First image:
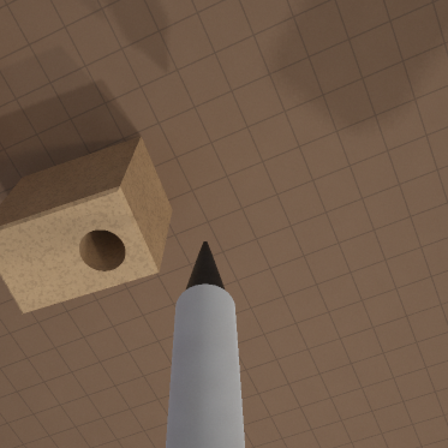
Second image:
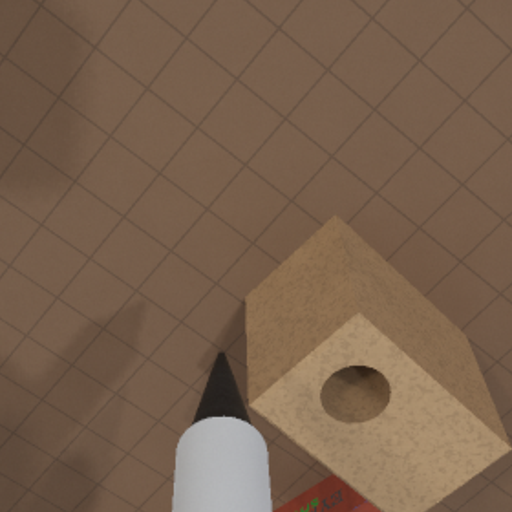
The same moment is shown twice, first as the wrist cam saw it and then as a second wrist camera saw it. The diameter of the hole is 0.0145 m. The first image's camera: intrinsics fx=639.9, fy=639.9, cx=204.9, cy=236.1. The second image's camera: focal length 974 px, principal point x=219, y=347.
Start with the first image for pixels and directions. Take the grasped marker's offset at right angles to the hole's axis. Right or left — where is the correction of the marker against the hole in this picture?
Left
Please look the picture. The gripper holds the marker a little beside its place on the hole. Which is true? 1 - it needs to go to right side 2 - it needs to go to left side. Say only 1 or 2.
2
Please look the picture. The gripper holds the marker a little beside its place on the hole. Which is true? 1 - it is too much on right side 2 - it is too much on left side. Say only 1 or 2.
1
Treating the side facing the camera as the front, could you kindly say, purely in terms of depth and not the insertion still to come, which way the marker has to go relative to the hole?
Toward the back
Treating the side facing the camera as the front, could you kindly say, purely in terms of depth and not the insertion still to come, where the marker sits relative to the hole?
In front of it
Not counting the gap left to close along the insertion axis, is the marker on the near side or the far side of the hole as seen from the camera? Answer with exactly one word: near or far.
near
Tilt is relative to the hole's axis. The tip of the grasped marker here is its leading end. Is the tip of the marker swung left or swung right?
It's swung left.
